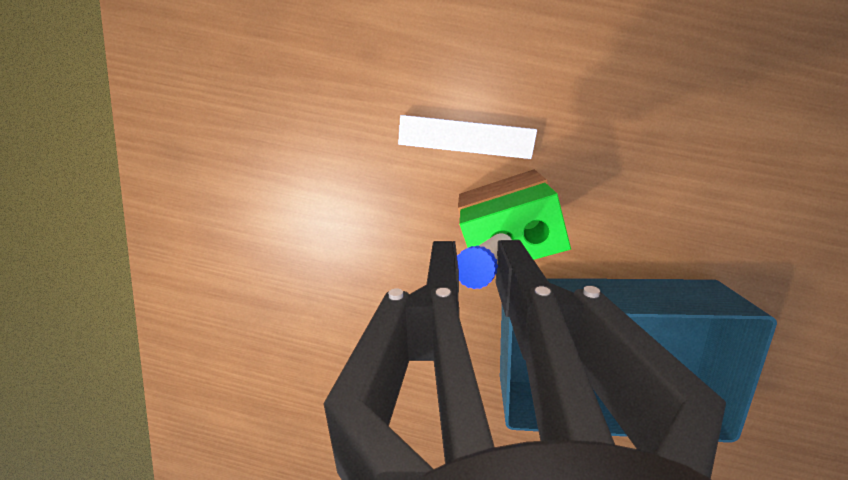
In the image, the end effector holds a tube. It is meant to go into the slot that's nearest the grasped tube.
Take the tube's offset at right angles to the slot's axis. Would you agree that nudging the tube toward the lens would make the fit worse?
Yes
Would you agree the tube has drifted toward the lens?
Yes
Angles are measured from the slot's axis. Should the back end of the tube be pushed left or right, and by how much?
Right, 11°
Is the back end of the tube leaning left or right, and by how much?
Left, 11°
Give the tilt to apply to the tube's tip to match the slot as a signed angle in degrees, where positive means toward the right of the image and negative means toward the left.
-11°
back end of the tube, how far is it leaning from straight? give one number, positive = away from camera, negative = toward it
-16°
